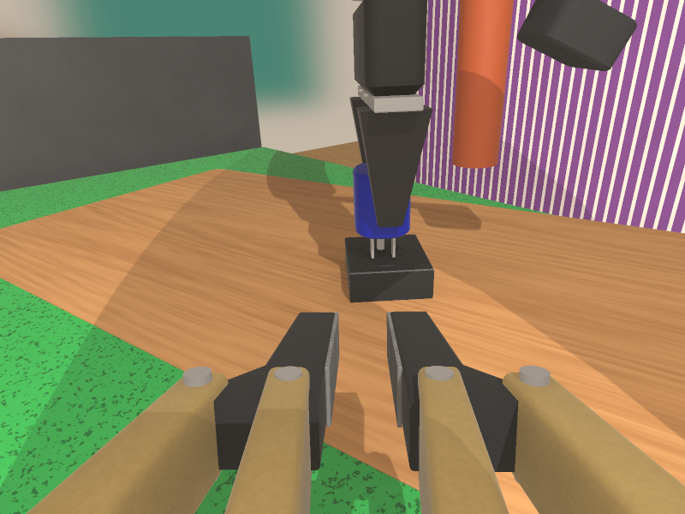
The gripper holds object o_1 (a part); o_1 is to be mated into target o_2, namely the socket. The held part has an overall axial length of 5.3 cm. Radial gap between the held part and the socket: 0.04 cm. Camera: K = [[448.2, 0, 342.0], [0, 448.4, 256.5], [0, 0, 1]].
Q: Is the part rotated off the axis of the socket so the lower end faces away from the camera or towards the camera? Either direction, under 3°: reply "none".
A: none
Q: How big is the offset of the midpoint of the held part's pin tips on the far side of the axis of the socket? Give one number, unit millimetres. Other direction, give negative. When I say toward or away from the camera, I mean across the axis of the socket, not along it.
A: -0.1
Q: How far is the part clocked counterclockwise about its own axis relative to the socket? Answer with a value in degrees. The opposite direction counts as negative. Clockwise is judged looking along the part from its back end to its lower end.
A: 0
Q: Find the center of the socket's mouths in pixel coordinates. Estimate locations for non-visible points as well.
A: [381, 254]
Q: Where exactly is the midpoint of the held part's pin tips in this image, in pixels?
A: [381, 252]
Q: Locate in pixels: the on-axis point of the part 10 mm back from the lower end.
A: [381, 237]
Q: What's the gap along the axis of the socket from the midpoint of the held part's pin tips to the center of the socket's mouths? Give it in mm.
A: 1.5 mm
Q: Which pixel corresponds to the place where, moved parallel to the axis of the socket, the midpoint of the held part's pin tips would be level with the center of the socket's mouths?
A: [381, 254]
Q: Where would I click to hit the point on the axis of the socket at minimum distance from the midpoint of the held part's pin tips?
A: [381, 252]
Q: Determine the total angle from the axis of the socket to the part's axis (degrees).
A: 0
